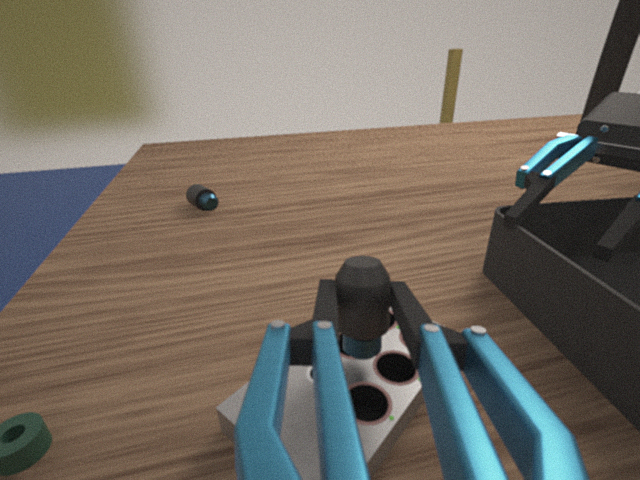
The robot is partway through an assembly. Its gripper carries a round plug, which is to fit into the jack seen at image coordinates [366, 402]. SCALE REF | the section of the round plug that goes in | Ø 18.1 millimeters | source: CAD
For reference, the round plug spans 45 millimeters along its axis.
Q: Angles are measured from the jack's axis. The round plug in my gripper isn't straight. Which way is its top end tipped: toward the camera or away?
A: Away from the camera.
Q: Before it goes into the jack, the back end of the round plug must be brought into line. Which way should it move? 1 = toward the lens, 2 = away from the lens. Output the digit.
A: 1
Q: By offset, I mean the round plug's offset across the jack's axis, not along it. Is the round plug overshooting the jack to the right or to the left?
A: left
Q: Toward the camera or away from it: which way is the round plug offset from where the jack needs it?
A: Away
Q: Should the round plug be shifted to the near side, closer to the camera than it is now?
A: Yes
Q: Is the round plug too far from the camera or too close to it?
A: Too far from the camera, by 21.6 mm.
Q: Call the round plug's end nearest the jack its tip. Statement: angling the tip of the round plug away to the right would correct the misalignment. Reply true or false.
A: false
